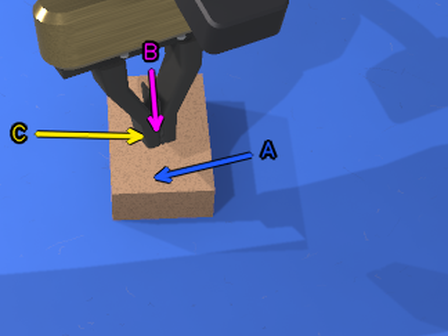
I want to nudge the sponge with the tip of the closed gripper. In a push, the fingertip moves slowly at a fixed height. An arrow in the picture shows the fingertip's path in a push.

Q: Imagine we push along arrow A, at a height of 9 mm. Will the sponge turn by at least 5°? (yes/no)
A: yes
